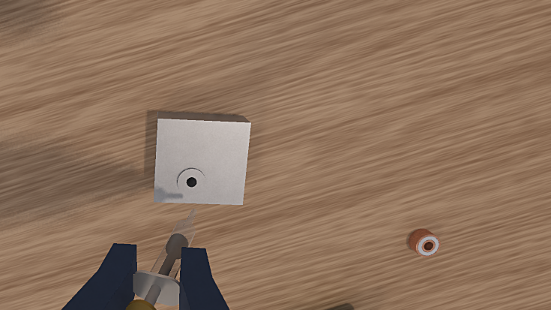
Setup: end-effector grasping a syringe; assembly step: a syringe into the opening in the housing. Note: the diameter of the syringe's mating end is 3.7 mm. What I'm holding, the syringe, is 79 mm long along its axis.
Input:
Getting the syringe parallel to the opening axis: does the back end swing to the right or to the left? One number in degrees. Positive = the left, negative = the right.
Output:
-19
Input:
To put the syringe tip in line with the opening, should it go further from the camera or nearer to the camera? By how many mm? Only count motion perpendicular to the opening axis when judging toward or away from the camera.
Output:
9.6 mm nearer
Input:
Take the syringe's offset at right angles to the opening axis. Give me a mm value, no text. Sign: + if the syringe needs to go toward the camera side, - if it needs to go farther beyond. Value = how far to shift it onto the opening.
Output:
9.6
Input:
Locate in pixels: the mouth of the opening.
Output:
[191, 182]
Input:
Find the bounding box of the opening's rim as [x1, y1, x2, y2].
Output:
[186, 177, 196, 187]
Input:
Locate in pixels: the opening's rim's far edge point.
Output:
[192, 187]
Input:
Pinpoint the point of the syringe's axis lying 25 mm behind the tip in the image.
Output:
[182, 235]
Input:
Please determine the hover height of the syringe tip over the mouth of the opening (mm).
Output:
16.2
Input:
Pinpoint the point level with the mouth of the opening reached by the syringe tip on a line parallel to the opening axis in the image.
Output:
[191, 197]
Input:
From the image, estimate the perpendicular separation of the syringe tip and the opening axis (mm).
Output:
9.9
